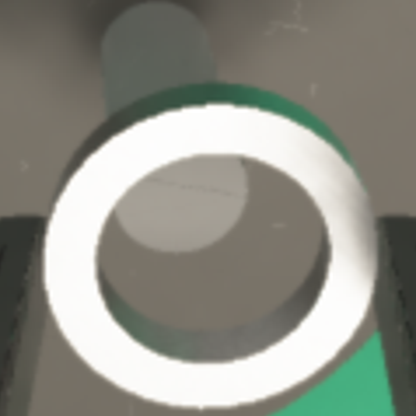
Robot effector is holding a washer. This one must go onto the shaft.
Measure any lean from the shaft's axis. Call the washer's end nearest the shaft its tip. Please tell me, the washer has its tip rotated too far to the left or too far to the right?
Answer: Too far to the right.
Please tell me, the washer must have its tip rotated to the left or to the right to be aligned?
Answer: To the left.
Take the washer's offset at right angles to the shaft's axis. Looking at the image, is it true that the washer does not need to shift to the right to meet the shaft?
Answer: Yes
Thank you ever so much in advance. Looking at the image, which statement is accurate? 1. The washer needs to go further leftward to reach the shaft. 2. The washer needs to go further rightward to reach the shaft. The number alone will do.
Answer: 1
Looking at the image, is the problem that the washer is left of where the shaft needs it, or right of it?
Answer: It's right of it.
